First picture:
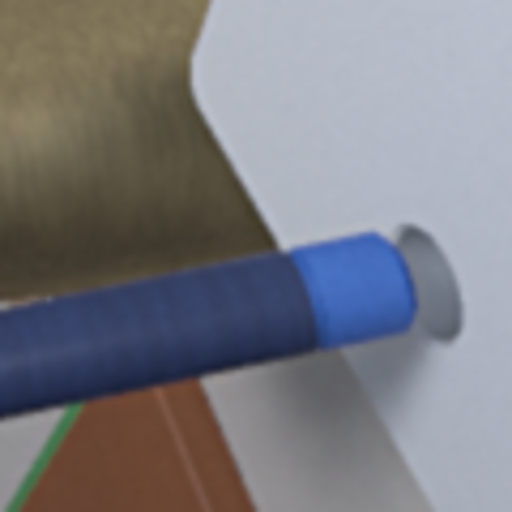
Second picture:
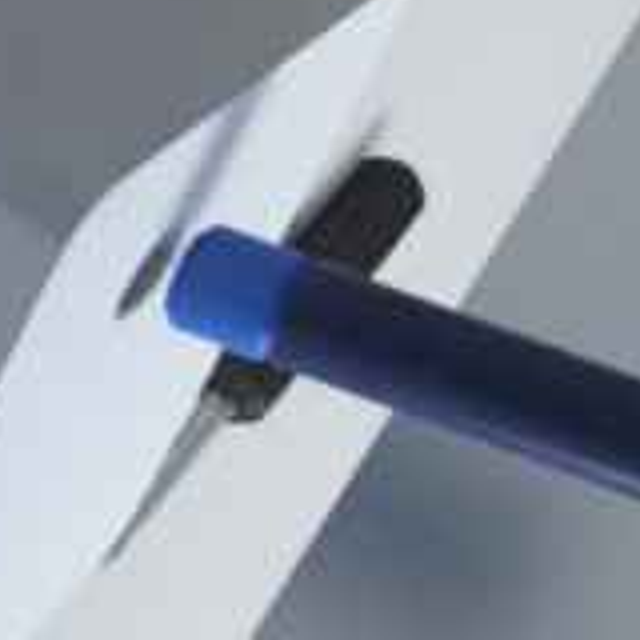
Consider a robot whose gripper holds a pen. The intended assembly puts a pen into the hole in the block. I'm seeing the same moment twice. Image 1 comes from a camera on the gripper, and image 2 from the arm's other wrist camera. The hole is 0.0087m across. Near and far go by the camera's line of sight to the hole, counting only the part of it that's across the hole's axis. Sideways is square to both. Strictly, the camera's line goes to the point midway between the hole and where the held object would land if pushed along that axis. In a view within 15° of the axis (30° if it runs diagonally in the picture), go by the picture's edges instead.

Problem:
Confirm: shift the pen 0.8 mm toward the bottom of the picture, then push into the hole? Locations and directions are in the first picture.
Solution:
Not yet. Swing the pen's tail end 11.0 degrees nearer to the camera, pivoting on its leading end. Then make that move, and slide it straight in.

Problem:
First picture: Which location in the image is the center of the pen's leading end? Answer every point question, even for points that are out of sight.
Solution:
[399, 279]

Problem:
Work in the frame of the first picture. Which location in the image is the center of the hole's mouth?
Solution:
[423, 285]

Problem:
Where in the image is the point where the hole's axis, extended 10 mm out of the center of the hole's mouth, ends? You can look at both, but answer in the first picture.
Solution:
[315, 310]

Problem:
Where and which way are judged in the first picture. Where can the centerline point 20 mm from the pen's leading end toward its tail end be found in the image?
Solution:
[162, 329]

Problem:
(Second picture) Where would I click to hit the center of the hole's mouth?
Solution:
[159, 262]

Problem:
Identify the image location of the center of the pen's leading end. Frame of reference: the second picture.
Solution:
[184, 270]

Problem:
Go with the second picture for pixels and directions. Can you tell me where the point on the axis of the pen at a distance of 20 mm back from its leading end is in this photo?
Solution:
[435, 363]

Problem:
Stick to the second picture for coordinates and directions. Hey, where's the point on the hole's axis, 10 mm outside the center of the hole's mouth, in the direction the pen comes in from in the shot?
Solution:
[271, 333]

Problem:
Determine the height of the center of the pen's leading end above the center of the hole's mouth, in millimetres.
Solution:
1.8 mm

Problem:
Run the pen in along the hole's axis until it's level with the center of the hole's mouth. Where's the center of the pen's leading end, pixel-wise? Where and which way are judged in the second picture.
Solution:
[164, 258]

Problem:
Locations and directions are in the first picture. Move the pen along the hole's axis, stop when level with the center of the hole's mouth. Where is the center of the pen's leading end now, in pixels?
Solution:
[417, 275]
